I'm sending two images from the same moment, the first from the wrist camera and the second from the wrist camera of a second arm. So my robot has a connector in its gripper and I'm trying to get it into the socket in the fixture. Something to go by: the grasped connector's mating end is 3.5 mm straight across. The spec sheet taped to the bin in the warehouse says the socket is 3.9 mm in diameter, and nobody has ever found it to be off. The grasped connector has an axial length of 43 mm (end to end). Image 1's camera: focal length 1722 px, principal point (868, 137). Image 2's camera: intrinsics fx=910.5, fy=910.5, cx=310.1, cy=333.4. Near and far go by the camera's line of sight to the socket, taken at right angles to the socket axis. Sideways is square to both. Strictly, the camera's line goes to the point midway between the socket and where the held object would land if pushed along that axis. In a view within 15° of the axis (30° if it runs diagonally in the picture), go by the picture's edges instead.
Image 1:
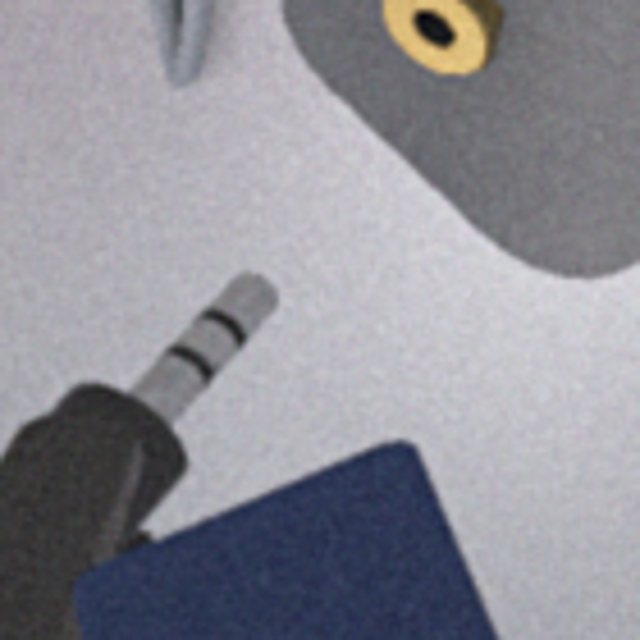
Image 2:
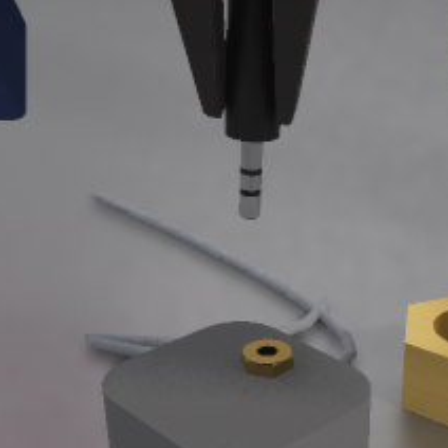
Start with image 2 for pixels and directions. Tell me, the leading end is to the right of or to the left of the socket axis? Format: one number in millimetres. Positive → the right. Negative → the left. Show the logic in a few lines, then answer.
Leading end at (249, 217), socket at (267, 351)
Gap along the axis ≈ 26.3 mm
Pushed straight in, it lands at (253, 355)
Its miss has a component of 13.9 px to the left
Scale that way ≈ 5.58 px/mm
Offset = 13.9 / 5.58 = 2.5 mm
Answer: -2.5
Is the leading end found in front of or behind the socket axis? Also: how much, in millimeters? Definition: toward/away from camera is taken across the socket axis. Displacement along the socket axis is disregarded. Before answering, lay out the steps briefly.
Image 2: leading end at (249, 217), socket at (267, 351)
Image 1: leading end at (261, 287), socket at (434, 28)
Let g be the gap along the axis, d the offset away from image 2's camera, and s the offset to the right in image 2
s ≈ -2.5 mm
In image 2 it looks 22.2 mm out along the axis: 0.87 g + 0.49 d = 22.2
In image 1 it looks 2.7 mm across the axis (right is positive): -0.75 d - 0.66 s = 2.7
Solving: g = 26.3 mm, d = -1.4 mm
Answer: In front, 1.4 mm
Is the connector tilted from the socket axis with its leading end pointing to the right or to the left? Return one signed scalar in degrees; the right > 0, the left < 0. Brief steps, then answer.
Leading end at (249, 217)
30 mm back along its center line: (256, 29)
If it were straight, that would be at (244, 28)
The difference has a component of 11.9 px to the right
At about 6.7 px/mm, that's 11.9 / 6.7 = 1.8 mm
Its tail end leans asin(1.8 / 30) = 3° that way, so its leading end points to the left
Answer: -3
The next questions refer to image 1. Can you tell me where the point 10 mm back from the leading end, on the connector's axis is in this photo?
(168, 388)
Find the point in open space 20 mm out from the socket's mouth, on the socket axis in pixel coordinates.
(286, 195)
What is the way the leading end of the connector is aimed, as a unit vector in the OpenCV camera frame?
[0.33, -0.59, 0.74]
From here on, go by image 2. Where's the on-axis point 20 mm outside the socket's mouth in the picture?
(265, 248)
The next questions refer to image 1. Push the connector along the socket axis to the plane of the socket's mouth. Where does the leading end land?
(457, 57)
